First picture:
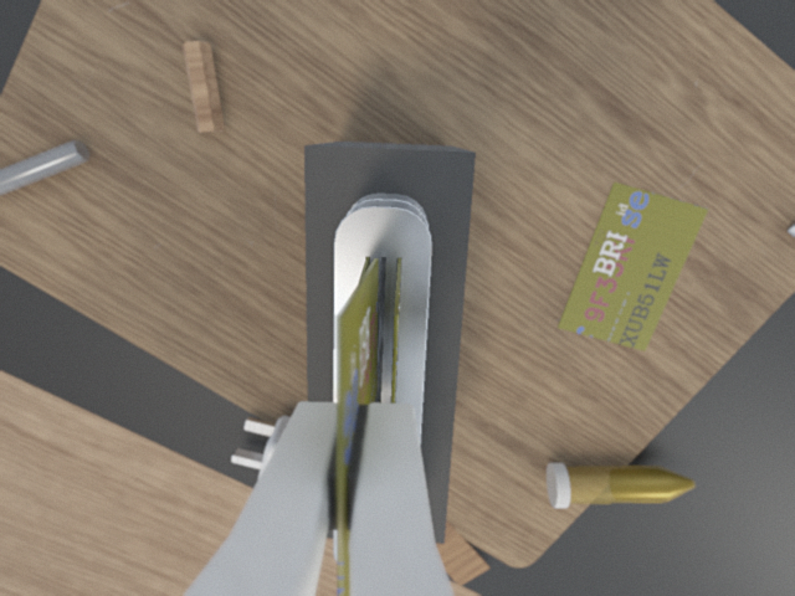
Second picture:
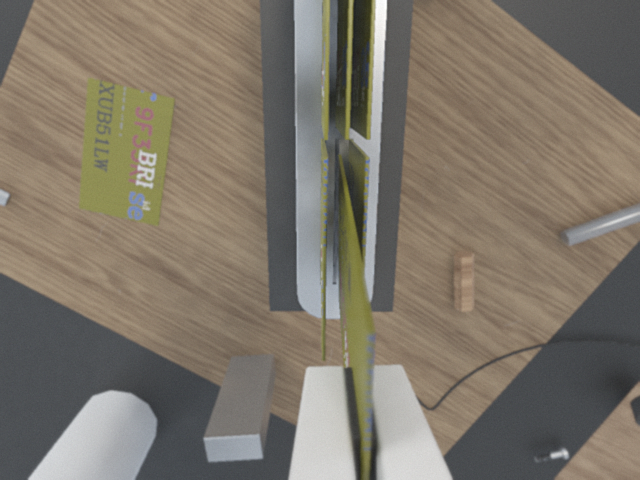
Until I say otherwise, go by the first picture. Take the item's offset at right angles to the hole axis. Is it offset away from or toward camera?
Toward

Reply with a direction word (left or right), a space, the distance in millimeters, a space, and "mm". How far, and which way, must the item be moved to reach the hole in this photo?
right 1 mm

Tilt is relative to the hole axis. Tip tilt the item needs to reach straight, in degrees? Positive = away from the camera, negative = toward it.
-8.2°

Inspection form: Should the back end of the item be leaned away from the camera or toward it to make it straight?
The back end should be leaned 8.2° away from the camera.

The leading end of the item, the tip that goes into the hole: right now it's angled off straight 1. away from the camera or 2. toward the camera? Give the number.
1

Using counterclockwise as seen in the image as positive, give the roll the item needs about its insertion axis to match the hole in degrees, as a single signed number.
-1.7
